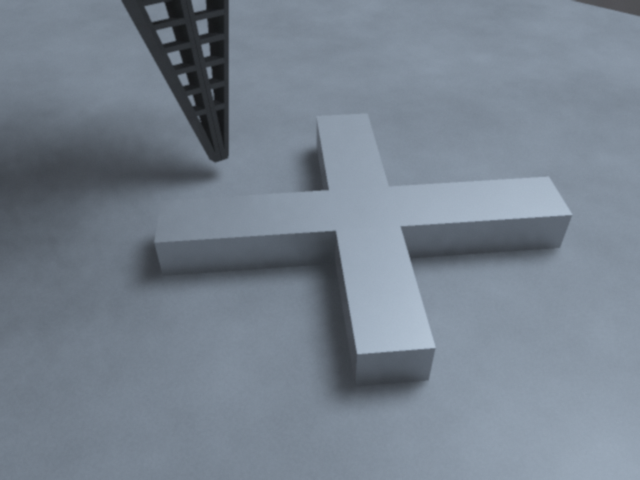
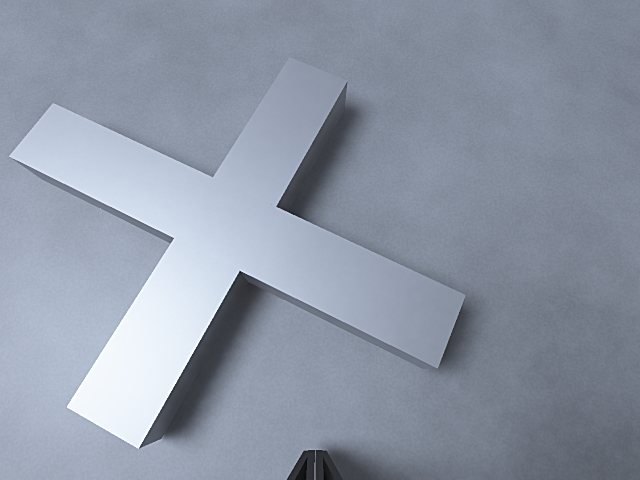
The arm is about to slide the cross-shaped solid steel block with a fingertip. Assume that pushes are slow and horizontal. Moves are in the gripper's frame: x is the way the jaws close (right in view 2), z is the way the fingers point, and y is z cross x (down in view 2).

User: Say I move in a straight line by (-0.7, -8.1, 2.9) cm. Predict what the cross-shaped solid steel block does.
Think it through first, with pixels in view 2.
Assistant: The push goes from (315, 463) to (297, 188).
In view 2, it goes mostly up.
The center of mass is at (231, 231).
The push's line passes right of the center of mass.
Pushing up, right of the center of mass, turns it counterclockwise.
Answer: It slides, and turns counterclockwise by about 30° (seen from above).
